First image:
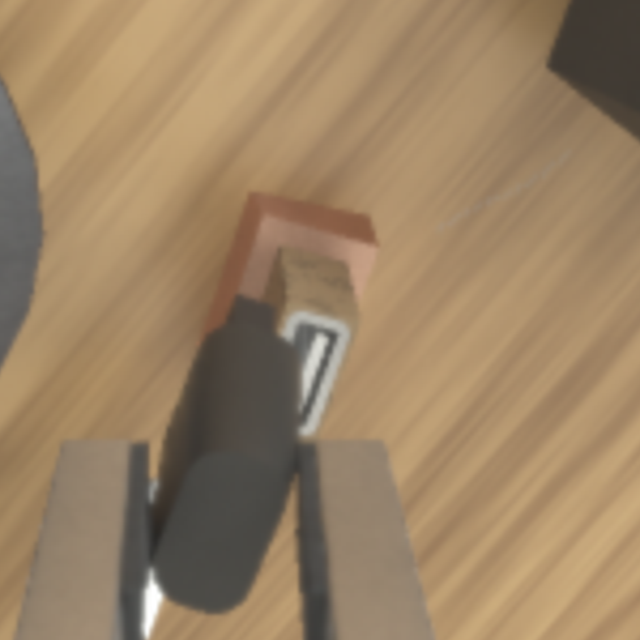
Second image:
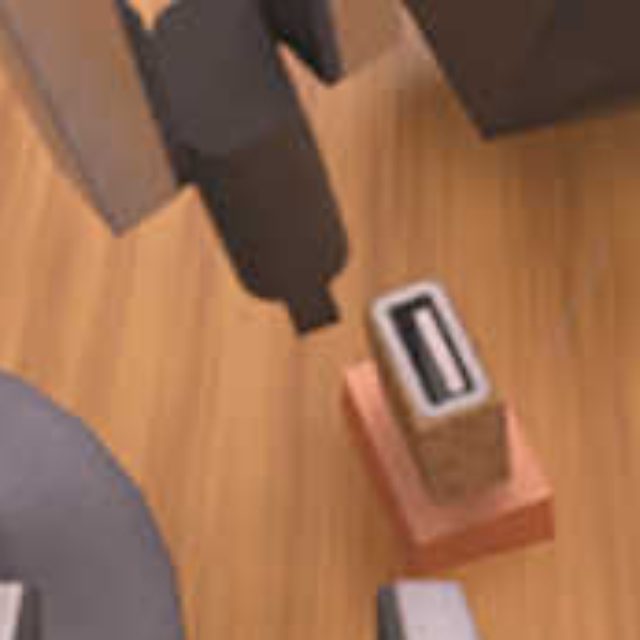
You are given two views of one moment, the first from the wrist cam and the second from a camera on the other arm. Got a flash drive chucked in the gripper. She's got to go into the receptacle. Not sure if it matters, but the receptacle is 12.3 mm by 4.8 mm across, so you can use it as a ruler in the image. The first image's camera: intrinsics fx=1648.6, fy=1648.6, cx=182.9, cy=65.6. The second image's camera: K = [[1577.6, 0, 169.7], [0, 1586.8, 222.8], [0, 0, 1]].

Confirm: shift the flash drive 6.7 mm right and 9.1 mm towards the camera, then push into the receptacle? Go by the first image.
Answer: No. That move goes the wrong way. Tilt the flash drive's back end 5° right, pivoting on its tip. Roll it 2° counterclockwise, as seen from its back end. Move the flash drive 6.7 mm right and 9.1 mm away from the camera. Then slide it straight in.

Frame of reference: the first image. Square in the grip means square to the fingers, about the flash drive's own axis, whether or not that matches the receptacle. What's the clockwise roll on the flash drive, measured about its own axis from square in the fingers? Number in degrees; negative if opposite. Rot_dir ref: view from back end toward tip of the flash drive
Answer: 20
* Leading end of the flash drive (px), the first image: (237, 347)
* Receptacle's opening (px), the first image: (302, 374)
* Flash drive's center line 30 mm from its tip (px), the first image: (221, 511)
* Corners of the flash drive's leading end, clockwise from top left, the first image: (236, 291), (277, 306), (238, 401), (198, 387)
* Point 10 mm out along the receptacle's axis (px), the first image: (308, 417)
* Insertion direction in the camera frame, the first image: [0.00, -0.28, 0.96]
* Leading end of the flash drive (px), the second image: (301, 279)
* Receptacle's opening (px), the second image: (430, 348)
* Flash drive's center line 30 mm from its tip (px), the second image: (228, 92)
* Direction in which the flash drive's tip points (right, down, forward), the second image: [0.26, 0.52, 0.82]
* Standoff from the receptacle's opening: 10.2 mm
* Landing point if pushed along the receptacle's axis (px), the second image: (317, 337)
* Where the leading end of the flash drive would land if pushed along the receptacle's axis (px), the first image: (234, 306)

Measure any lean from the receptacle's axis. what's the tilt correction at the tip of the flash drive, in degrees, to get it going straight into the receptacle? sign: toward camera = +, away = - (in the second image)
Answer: +4°
